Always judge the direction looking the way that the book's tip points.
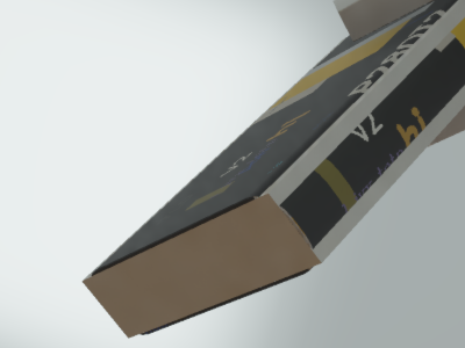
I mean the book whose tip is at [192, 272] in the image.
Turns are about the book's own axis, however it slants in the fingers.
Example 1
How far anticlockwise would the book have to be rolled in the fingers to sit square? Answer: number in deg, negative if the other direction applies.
12
